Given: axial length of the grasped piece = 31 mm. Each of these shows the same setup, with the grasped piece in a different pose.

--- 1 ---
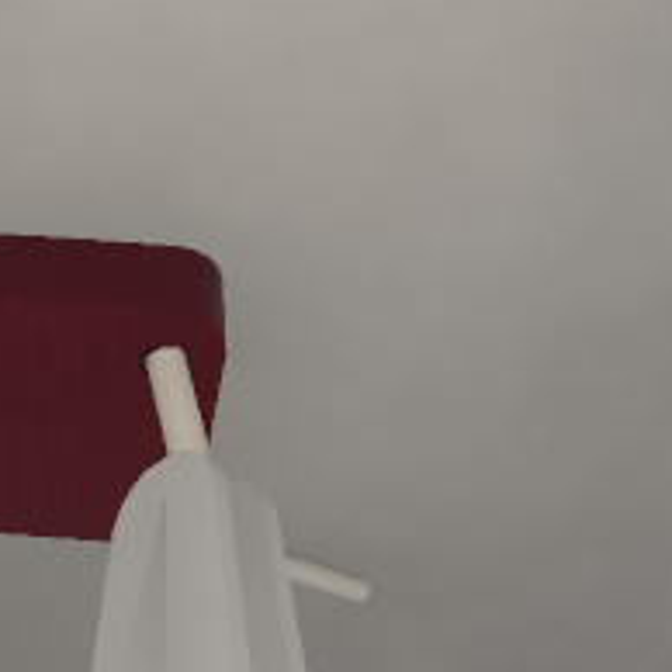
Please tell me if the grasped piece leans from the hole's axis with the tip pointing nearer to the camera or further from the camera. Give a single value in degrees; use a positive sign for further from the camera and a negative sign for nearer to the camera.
-13
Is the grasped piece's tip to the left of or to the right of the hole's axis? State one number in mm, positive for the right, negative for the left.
1
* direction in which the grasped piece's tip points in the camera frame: [-0.22, -0.87, 0.45]

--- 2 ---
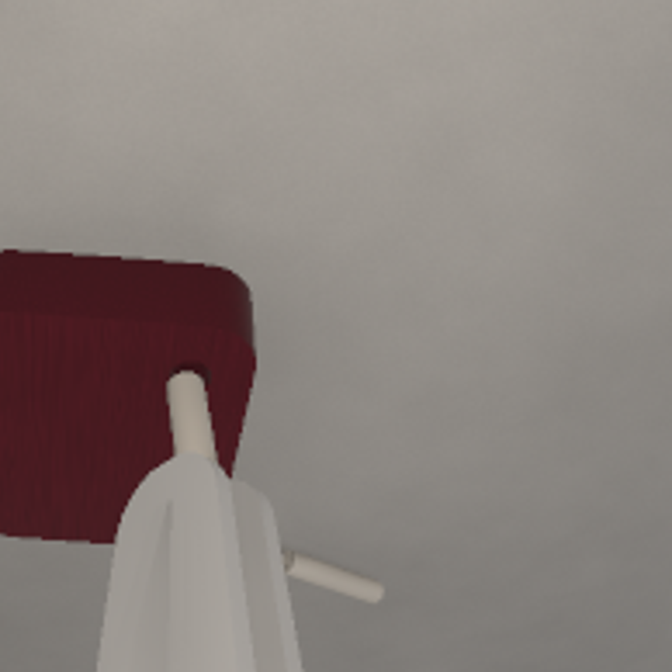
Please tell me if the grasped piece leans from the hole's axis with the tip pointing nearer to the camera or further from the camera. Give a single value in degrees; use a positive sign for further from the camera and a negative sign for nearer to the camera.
6
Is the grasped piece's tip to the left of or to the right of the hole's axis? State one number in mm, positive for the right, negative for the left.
-1
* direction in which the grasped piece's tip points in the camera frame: [-0.10, -0.69, 0.72]

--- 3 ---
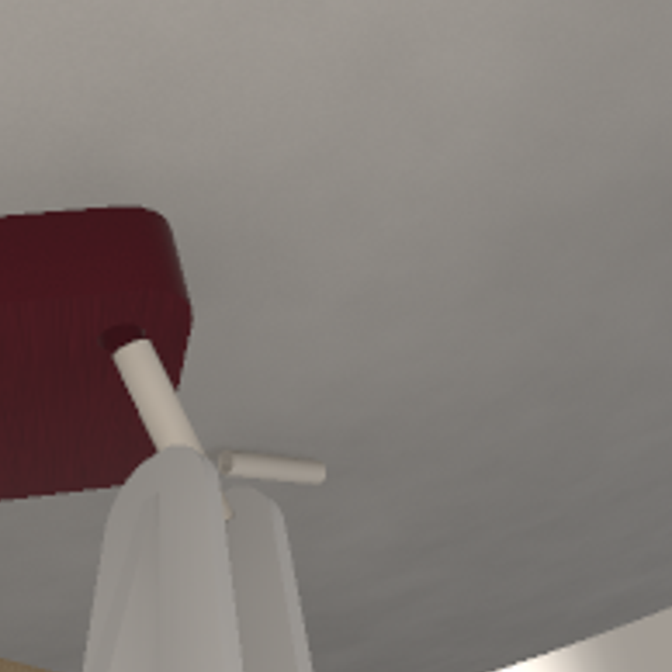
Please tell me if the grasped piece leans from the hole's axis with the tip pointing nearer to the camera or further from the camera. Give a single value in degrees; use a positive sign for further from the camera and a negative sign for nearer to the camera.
-19
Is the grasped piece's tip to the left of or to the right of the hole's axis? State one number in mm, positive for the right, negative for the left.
1
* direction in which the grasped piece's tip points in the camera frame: [-0.43, -0.89, 0.12]

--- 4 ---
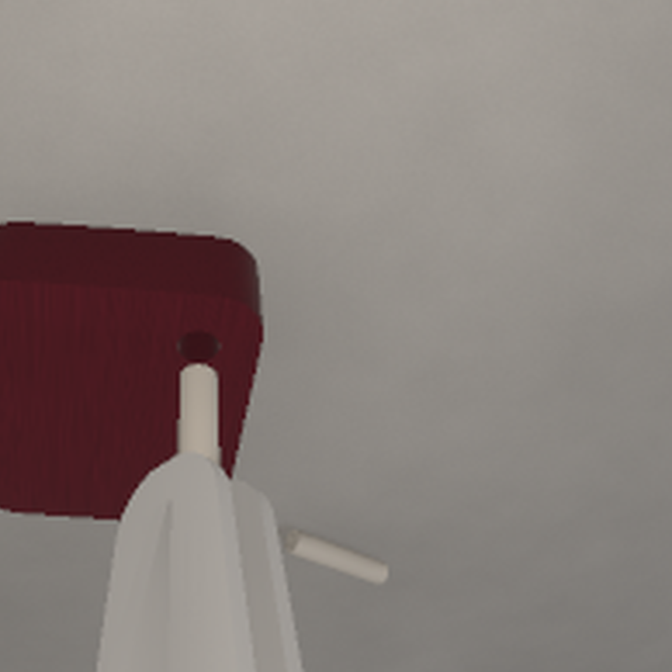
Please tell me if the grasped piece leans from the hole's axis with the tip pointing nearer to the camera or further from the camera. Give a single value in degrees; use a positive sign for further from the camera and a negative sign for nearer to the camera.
0
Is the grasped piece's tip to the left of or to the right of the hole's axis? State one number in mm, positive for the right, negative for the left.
0
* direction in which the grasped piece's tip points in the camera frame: [0.00, -0.76, 0.65]
